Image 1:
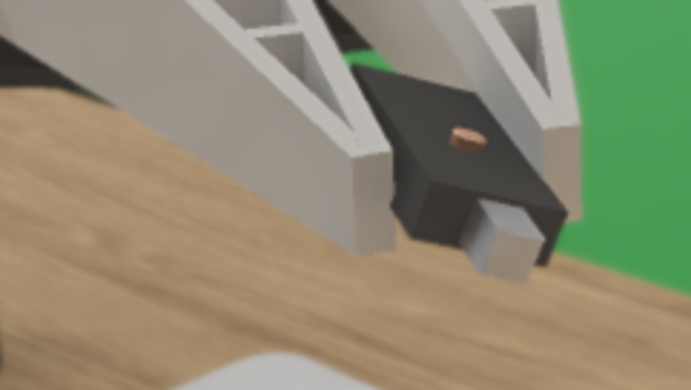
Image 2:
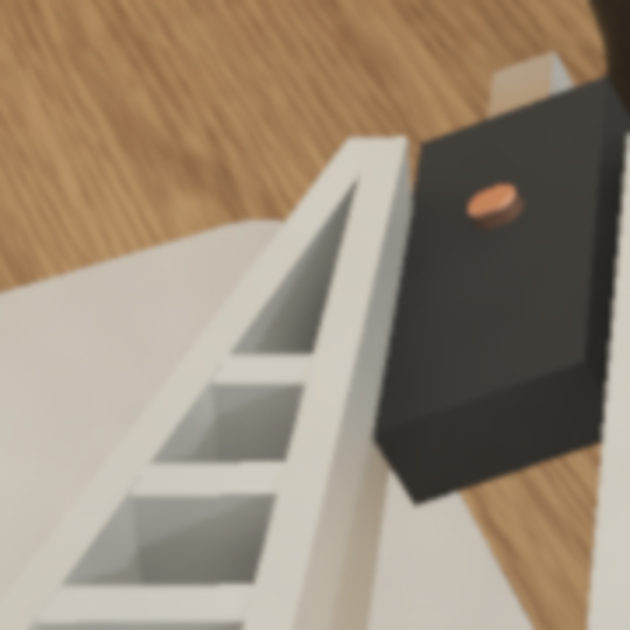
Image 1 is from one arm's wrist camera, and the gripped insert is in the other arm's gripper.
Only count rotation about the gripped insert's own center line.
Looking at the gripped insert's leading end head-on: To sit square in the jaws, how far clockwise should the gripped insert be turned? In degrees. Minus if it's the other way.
-23

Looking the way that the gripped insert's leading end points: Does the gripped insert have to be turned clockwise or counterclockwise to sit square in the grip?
Clockwise

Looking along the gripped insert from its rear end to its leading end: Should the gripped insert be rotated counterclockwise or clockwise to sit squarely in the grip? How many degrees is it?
Clockwise, 23°
